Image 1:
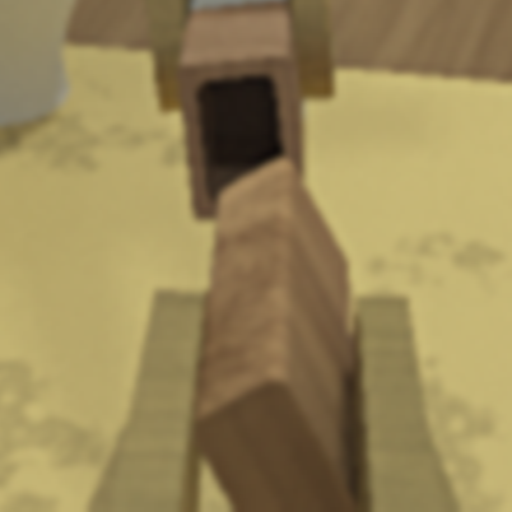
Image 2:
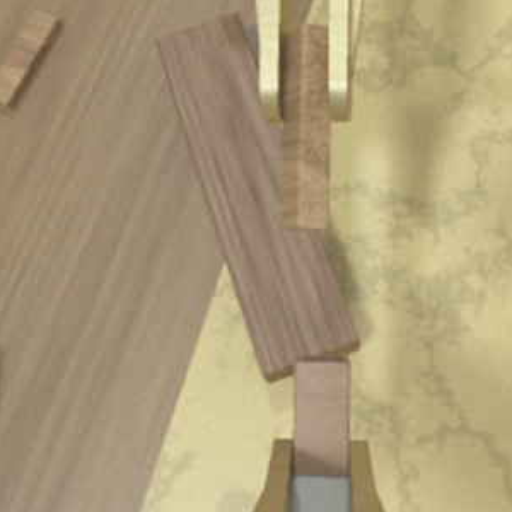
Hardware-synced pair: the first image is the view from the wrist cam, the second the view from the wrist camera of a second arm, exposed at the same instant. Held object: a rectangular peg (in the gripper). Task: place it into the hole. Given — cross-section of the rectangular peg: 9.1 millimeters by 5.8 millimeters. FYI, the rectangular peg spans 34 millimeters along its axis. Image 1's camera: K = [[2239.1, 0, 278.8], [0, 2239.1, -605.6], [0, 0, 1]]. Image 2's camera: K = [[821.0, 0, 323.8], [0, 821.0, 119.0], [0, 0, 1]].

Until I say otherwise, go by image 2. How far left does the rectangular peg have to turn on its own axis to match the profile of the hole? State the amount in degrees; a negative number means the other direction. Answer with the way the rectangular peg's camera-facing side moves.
+23

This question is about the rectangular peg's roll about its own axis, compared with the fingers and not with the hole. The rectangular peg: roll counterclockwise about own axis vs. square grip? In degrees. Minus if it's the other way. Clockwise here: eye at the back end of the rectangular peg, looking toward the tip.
+31

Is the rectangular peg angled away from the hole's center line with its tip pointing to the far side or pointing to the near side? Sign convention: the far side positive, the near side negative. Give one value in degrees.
0
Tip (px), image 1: (284, 233)
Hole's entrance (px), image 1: (241, 138)
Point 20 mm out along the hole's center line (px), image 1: (233, 234)
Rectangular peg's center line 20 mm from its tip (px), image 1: (280, 359)
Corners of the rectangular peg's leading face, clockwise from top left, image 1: (213, 195), (288, 153), (354, 271), (279, 313)
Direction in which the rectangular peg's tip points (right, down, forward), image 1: [0.01, 0.01, 1.00]
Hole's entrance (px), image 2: (322, 358)
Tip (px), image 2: (303, 229)
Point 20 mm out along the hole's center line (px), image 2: (324, 234)
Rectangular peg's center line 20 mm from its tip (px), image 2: (306, 111)
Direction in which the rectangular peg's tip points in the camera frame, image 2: [-0.02, 0.98, -0.18]
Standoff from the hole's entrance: 21 mm
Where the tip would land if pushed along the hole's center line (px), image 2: (300, 358)
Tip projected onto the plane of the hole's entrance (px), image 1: (286, 134)

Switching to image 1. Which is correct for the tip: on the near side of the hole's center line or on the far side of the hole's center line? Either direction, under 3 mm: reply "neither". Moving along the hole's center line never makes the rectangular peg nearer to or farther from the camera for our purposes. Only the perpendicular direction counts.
neither
